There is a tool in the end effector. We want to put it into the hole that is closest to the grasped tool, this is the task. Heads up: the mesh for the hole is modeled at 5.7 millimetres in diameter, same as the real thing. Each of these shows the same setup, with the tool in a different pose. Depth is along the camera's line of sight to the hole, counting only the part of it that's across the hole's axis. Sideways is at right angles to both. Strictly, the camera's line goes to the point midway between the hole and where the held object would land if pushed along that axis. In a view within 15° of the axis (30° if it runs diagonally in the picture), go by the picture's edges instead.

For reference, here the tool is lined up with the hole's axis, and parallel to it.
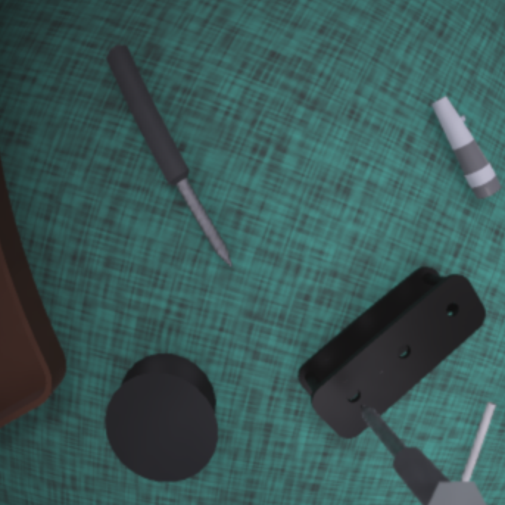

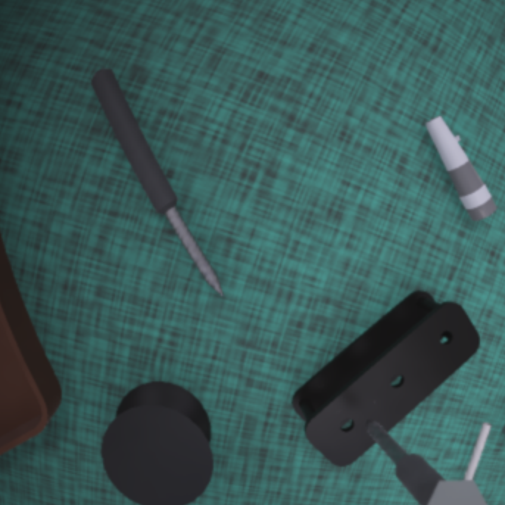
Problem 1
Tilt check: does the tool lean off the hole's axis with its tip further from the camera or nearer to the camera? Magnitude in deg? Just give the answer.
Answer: further, 5°
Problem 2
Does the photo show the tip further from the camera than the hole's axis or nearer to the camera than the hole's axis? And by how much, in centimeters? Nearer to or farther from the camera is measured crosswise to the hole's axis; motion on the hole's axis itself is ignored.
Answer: nearer, 0.09 cm
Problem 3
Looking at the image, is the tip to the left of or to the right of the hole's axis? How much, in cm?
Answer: right, 0.68 cm
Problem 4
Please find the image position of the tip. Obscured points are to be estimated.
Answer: [366, 420]
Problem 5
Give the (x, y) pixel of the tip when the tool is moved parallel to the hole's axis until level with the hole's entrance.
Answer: [360, 412]

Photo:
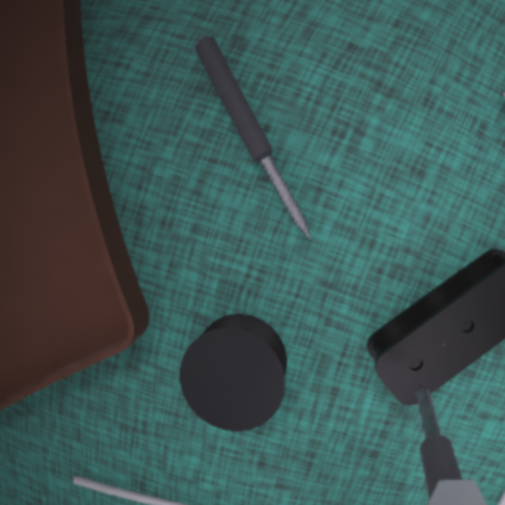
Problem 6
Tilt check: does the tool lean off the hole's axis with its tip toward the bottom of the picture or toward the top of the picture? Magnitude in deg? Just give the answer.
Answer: up, 3°
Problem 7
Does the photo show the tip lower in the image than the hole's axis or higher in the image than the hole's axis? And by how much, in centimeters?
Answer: lower, 0.22 cm
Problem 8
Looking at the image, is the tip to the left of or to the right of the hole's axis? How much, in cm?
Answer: left, 0.18 cm
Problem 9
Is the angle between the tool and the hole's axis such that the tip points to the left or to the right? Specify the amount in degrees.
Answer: right, 8°
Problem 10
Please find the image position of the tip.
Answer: [420, 384]
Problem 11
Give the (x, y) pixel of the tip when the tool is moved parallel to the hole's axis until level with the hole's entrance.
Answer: [411, 369]

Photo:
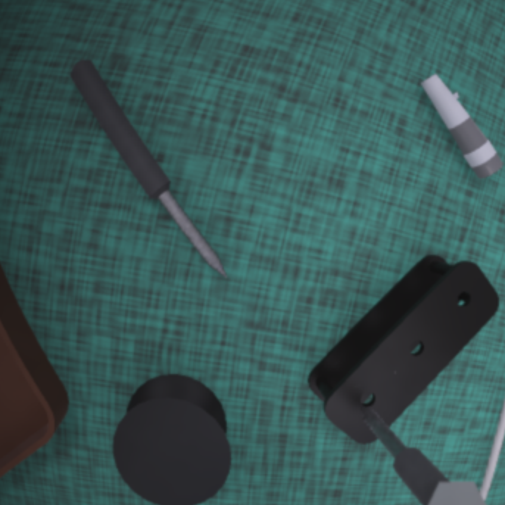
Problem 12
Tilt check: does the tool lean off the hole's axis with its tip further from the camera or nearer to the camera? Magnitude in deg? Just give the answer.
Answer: further, 1°
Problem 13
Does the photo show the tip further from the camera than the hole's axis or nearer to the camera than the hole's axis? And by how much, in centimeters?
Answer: further, 0.08 cm
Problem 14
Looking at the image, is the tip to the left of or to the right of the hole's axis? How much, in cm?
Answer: left, 0.33 cm
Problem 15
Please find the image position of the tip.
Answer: [362, 407]
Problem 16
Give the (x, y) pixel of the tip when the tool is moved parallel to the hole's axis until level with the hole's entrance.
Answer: [362, 407]

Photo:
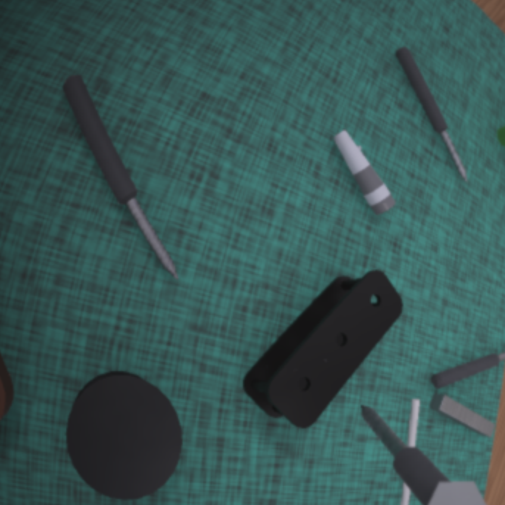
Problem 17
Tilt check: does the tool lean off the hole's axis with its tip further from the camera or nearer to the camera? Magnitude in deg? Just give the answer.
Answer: further, 13°
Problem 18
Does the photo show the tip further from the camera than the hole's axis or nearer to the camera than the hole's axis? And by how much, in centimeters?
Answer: further, 0.78 cm
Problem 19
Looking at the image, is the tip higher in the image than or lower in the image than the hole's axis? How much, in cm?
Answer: lower, 0.34 cm
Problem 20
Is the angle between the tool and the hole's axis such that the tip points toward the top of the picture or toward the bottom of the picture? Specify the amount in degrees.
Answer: up, 18°
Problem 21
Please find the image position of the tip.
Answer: [361, 405]
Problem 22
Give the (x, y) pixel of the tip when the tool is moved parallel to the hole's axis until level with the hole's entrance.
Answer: [318, 395]

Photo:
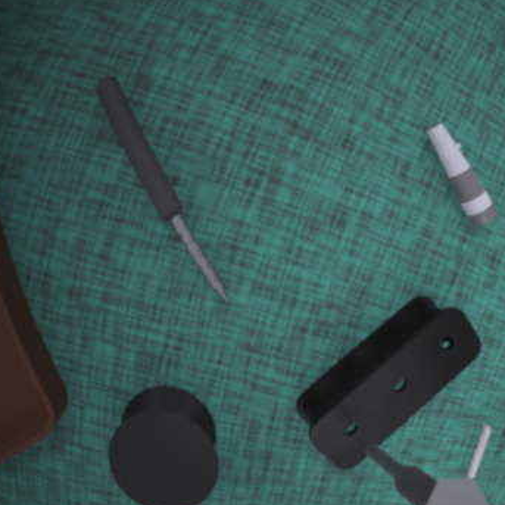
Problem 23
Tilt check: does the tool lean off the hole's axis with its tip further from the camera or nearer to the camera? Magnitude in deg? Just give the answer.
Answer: further, 11°
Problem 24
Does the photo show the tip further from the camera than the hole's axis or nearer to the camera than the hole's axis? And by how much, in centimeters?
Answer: further, 0.30 cm
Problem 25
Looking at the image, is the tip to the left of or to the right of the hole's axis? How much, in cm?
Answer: right, 0.11 cm
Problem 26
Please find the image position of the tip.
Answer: [365, 444]
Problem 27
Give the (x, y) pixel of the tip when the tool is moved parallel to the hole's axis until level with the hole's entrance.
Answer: [356, 432]

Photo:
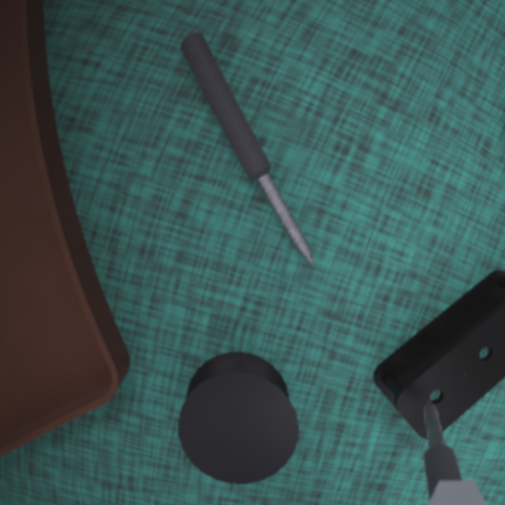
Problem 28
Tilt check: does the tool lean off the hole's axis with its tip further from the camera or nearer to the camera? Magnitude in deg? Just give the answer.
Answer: further, 14°
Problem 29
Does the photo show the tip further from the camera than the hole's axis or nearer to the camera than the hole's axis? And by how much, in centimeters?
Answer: nearer, 0.27 cm
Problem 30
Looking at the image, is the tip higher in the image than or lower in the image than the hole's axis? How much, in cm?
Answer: lower, 0.36 cm
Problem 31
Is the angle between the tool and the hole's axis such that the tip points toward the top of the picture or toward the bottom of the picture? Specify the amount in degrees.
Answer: up, 13°
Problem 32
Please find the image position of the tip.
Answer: [428, 402]
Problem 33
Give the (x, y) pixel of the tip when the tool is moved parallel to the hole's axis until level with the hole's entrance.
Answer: [425, 399]

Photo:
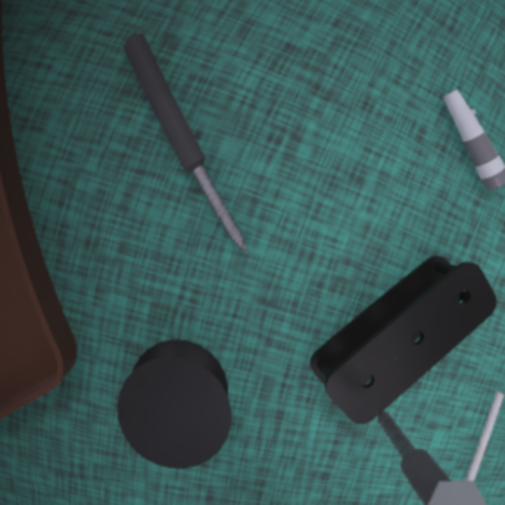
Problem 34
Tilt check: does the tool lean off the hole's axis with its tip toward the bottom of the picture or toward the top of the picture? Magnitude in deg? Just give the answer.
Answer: down, 3°
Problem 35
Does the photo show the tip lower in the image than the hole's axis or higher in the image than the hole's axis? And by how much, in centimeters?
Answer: lower, 0.78 cm
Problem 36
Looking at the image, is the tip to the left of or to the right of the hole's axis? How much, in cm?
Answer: right, 0.01 cm
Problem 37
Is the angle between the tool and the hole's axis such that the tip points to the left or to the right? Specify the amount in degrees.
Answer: right, 6°
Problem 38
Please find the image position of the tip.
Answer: [379, 410]
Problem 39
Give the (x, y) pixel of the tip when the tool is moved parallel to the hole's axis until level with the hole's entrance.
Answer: [369, 399]
